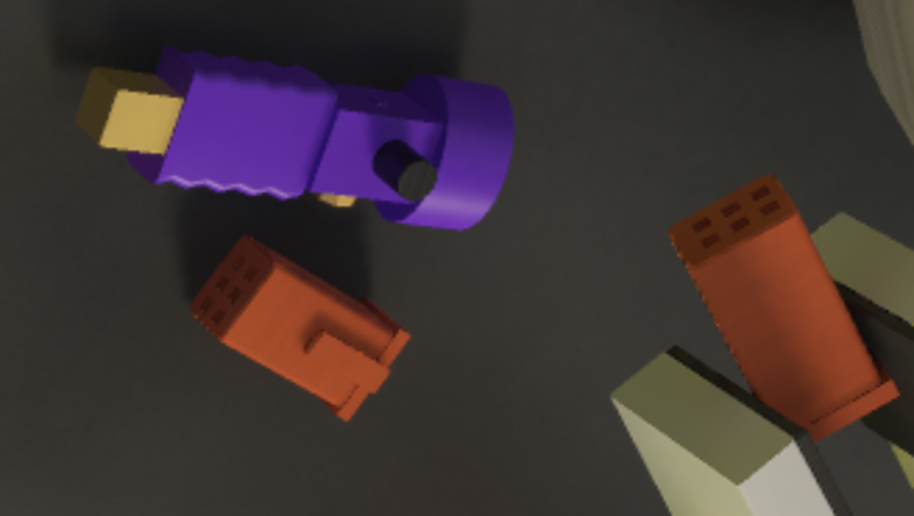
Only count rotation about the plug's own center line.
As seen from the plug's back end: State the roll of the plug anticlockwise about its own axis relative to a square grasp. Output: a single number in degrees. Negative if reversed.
+16
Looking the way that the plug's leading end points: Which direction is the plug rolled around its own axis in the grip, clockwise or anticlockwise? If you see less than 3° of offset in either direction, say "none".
anticlockwise
